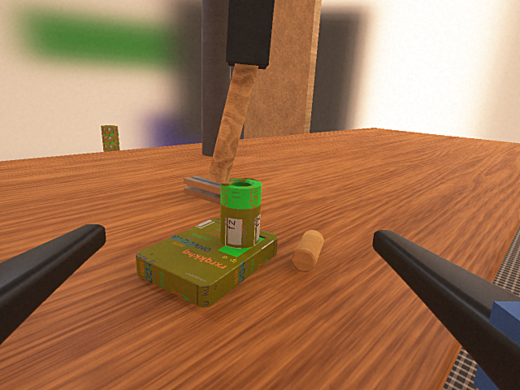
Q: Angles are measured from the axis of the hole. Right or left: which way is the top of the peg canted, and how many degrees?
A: Right, 13 degrees
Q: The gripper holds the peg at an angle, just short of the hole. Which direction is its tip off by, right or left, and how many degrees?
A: Left, 13 degrees
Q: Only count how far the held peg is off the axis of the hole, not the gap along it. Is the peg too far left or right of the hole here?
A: left
